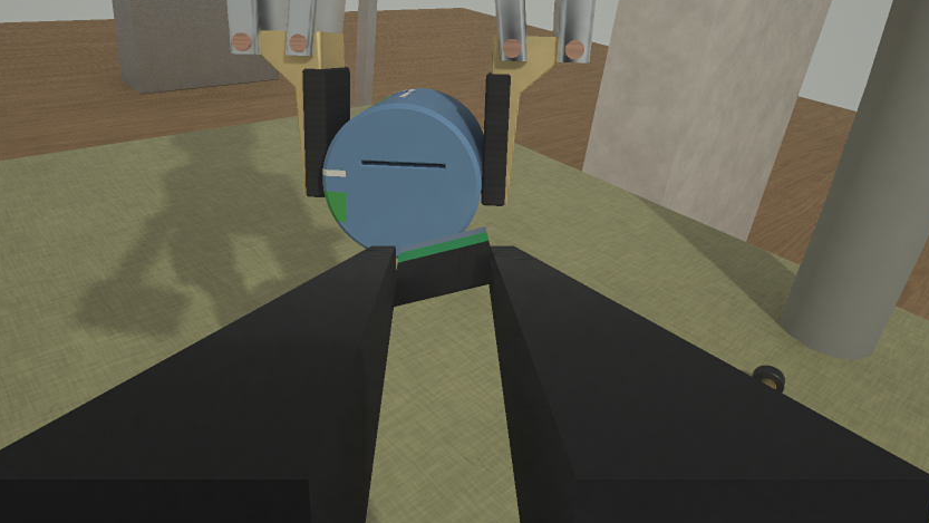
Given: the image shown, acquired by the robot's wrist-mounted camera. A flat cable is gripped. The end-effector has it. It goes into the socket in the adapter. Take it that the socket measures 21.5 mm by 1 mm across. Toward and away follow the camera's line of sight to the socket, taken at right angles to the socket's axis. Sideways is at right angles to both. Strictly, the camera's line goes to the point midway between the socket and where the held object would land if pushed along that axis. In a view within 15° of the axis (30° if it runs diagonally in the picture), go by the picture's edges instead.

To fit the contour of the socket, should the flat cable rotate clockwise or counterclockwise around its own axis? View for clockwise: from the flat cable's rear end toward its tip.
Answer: clockwise
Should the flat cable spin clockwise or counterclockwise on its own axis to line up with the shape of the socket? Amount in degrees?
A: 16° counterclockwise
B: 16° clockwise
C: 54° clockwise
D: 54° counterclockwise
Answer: B
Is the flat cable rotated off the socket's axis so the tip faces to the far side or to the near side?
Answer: far side
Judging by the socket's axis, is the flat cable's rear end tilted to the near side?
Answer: yes
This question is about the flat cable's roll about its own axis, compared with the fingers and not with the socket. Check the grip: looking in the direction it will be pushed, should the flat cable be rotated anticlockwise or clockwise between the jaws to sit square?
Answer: It should be rotated clockwise between the jaws.
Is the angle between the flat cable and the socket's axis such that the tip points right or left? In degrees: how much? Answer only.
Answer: 5° left
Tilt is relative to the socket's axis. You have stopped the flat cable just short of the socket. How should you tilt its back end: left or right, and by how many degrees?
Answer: Left, 5°
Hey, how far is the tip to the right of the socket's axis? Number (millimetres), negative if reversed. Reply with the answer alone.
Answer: 17.1
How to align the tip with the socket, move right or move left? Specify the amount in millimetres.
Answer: 17.1 mm left
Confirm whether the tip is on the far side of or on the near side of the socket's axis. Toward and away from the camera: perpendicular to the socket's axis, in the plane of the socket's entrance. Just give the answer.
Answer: far side
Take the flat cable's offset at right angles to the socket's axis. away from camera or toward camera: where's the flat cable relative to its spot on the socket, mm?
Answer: away from camera, 7.8 mm
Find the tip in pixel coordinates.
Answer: [443, 238]
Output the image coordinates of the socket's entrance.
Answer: [402, 164]
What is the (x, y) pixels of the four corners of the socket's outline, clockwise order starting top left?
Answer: [361, 160], [445, 164], [444, 168], [361, 164]
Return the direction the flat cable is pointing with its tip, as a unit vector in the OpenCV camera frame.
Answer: [0.00, -0.27, 0.96]
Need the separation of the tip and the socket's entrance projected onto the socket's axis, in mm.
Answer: 12.7
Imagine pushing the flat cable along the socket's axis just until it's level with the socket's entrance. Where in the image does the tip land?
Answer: [448, 221]
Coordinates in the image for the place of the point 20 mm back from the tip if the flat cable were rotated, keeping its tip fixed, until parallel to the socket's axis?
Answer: [432, 269]
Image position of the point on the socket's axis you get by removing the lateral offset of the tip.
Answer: [393, 176]
